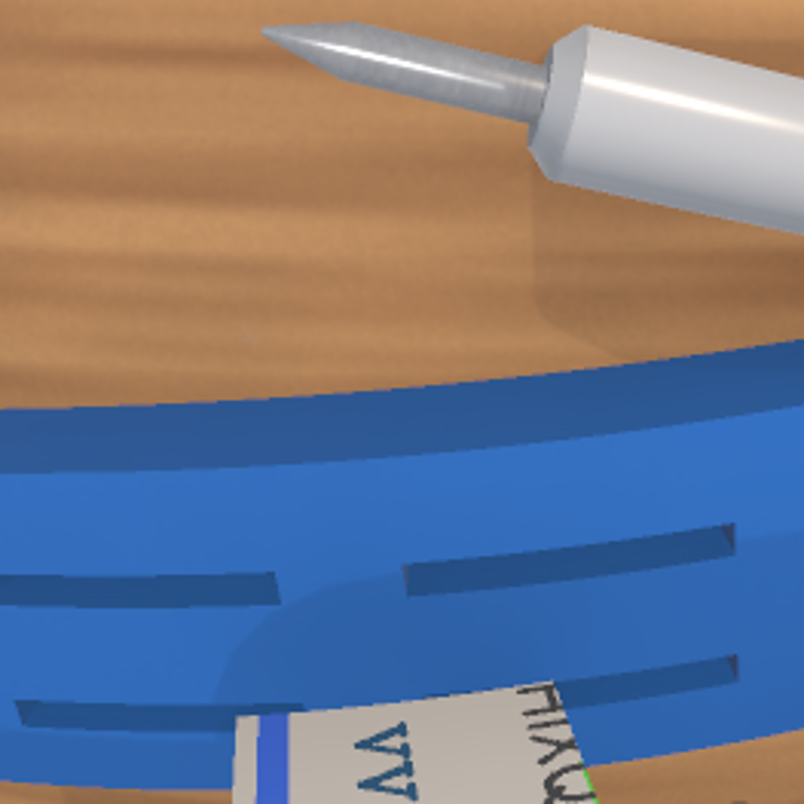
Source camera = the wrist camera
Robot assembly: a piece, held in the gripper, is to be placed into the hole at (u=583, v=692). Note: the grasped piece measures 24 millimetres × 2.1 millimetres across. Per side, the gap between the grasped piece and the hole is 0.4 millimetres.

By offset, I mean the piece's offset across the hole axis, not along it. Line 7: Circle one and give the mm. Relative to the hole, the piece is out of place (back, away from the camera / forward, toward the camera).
Forward, toward the camera, 1.7 mm
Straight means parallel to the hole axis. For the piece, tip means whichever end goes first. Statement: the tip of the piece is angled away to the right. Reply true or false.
false
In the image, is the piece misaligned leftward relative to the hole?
Yes
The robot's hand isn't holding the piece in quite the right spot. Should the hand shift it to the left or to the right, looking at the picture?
It should shift it to the right.
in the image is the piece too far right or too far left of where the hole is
too far left
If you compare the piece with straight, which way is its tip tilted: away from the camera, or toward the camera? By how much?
Toward the camera, 3 degrees
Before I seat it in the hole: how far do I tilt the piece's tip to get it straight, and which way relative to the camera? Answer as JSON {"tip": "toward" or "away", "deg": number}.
{"tip": "away", "deg": 3}
